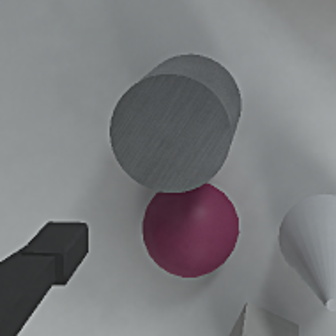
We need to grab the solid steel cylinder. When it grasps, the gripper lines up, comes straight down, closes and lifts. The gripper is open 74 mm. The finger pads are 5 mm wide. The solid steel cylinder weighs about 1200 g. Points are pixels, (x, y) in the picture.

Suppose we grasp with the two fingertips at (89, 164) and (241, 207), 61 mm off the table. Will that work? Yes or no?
No
